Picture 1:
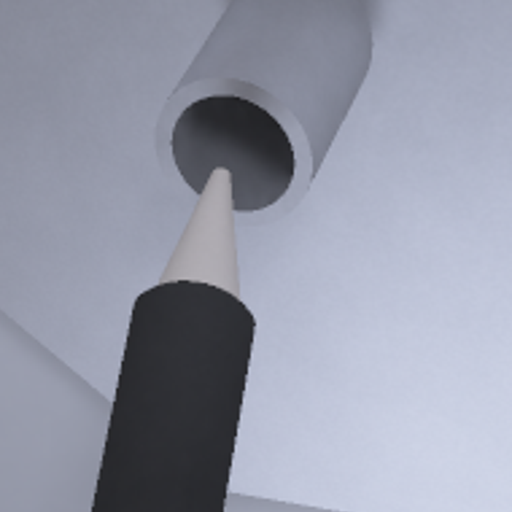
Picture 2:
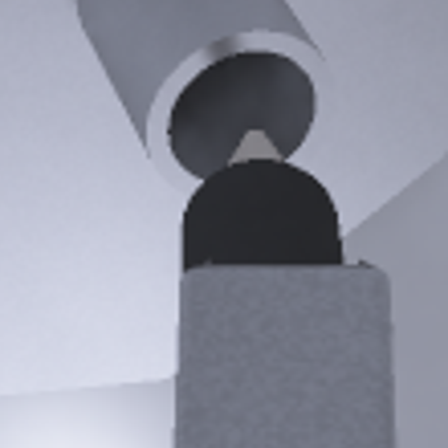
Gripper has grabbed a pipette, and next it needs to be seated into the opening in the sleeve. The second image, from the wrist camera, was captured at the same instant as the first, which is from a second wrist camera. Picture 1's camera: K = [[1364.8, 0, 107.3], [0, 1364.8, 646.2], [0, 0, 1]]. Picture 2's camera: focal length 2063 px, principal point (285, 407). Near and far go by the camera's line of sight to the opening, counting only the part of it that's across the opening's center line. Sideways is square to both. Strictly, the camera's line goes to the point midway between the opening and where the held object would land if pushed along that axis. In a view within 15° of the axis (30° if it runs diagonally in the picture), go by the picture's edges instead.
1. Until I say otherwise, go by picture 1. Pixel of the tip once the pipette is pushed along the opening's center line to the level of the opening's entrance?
(231, 155)
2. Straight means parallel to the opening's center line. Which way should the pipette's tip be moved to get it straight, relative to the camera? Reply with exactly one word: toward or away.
away
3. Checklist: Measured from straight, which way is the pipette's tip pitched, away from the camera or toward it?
The tip is pitched 13° toward the camera.
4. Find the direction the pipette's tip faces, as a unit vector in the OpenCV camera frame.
[0.18, -0.94, 0.29]
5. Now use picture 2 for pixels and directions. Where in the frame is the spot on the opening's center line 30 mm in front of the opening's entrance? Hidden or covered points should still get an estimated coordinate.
(351, 305)
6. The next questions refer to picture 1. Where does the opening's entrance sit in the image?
(232, 155)
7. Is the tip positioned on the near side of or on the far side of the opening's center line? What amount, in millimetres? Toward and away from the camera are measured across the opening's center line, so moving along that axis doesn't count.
Far side, 0.1 mm
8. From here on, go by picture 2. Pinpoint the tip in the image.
(255, 139)
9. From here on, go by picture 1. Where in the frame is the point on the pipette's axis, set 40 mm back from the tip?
(162, 484)
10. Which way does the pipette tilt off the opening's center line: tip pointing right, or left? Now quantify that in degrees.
Left, 16°
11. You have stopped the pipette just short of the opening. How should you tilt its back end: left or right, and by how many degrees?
Left, 16°
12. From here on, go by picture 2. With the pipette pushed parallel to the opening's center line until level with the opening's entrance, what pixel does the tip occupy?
(242, 118)
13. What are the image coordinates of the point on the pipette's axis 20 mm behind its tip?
(260, 233)
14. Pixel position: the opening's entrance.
(242, 118)
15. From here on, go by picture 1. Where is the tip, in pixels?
(221, 174)
